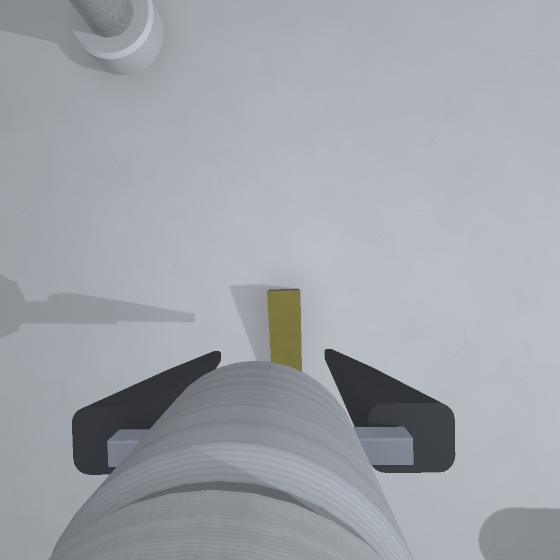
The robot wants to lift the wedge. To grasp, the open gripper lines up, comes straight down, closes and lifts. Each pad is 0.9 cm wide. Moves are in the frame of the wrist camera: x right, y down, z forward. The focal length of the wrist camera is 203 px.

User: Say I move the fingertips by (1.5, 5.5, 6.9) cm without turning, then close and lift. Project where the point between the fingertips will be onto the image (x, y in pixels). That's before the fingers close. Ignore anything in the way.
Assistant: (289, 382)

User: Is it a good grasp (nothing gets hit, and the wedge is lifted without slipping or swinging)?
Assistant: No

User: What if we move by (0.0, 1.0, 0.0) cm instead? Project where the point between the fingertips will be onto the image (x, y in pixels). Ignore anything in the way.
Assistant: (272, 369)

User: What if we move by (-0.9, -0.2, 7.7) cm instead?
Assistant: (266, 328)

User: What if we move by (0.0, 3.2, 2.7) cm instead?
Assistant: (273, 380)
